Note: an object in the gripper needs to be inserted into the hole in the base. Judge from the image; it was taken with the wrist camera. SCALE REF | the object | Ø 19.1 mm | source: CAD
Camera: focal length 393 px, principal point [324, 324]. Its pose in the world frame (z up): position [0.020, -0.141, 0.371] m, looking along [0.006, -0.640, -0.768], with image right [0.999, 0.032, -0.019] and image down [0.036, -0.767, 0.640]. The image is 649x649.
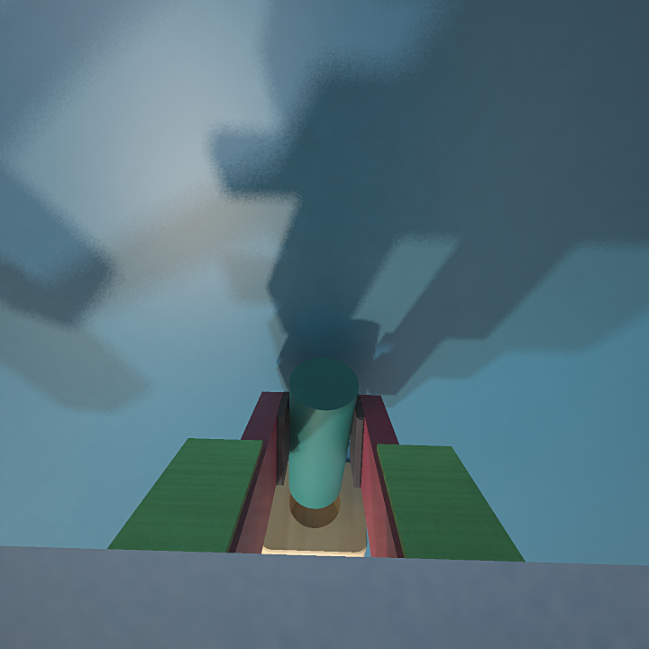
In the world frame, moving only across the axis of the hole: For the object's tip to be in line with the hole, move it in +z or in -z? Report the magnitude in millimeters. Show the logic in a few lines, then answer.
Move right ≈ 0.2 mm, along [1.00, 0.00, -0.01]
Move away from the camera ≈ -2.4 mm, along [-0.01, 0.00, -1.00]
z: 0.2 × -0.01 + -2.4 × -1.0 = 2.4 mm
Answer: +z, 2.4 mm

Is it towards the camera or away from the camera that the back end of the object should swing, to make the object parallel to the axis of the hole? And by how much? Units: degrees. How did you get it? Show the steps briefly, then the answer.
If it were straight, the object would be seen about 28° from end-on
It's seen about 28° from end-on
Its back end leans 28 - 28 = 0°
Answer: 0 degrees

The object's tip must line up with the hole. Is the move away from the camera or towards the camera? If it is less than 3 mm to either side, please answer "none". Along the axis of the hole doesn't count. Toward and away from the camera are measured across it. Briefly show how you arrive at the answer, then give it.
Tip at [315, 482], hole at [315, 501]
Gap along the axis ≈ 9.4 mm
Pushed straight in, it lands at [314, 495]
Its miss has a component of 6.3 px away from the camera
Scale that way ≈ 2.6 px/mm
Offset = 6.3 / 2.6 = 2.4 mm
Answer: none

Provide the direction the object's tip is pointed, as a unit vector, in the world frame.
[-0.03, -1.00, 0.00]

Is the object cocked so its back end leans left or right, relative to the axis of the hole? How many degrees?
right, 2 degrees

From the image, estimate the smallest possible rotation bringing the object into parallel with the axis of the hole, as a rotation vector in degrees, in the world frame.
[0, 0, 2]

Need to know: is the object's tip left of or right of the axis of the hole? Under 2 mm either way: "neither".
neither

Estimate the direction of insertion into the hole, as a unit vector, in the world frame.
[0.00, -1.00, 0.00]

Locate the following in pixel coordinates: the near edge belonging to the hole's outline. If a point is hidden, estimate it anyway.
[314, 528]

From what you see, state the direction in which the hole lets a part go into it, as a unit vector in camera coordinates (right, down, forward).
[-0.03, 0.77, 0.64]

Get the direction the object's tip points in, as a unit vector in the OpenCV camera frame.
[-0.06, 0.76, 0.64]
